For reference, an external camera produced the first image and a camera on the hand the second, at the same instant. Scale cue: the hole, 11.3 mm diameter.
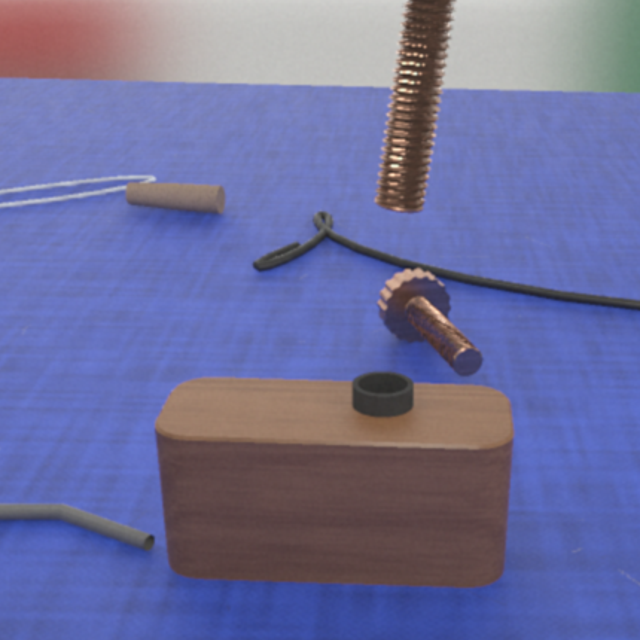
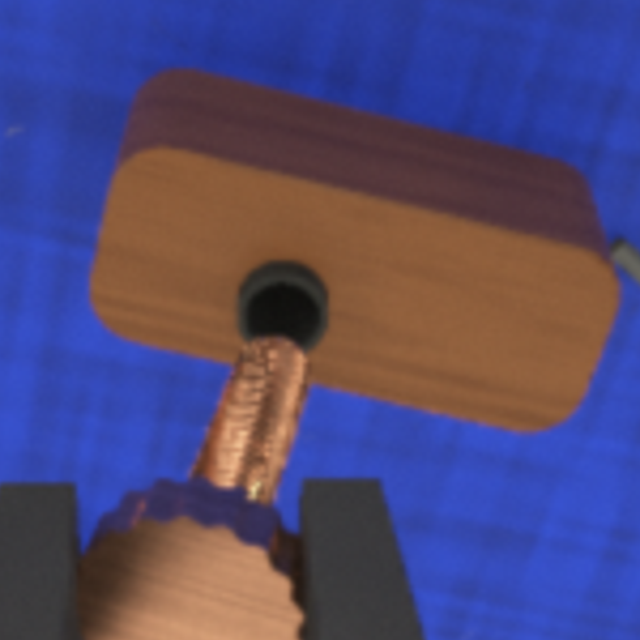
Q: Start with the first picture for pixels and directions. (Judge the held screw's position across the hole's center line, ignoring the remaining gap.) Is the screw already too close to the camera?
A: Yes
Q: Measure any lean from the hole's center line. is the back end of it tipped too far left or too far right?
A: right
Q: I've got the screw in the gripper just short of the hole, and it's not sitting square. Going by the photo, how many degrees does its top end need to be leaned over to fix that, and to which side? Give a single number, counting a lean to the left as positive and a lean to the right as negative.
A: 8°
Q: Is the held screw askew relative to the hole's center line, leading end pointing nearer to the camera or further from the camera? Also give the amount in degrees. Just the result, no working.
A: nearer, 1°
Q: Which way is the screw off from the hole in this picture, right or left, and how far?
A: Right, 2.9 mm
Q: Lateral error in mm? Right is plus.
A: 2.9 mm
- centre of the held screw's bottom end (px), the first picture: (398, 206)
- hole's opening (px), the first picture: (382, 383)
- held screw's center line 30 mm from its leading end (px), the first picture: (423, 44)
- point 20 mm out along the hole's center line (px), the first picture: (383, 298)
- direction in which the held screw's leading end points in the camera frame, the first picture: [-0.16, 0.88, 0.44]
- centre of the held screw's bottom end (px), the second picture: (274, 370)
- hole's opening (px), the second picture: (282, 317)
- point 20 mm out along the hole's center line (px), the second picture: (279, 380)
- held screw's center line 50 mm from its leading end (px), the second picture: (193, 593)
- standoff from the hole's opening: 43.9 mm
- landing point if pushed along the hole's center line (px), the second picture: (282, 228)
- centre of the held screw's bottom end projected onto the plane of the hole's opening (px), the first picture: (395, 410)
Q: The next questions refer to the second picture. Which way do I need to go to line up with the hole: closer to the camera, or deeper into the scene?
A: Deeper into the scene.
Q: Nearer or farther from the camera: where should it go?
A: farther
